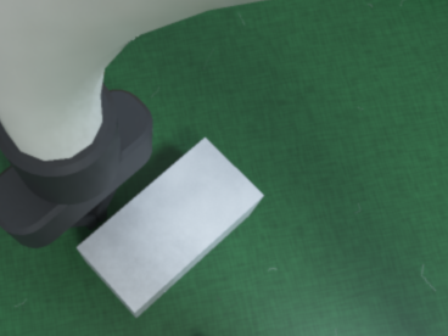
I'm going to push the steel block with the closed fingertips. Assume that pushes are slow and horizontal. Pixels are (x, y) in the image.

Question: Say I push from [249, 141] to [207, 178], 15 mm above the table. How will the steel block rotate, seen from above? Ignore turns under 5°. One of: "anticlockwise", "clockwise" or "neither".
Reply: neither
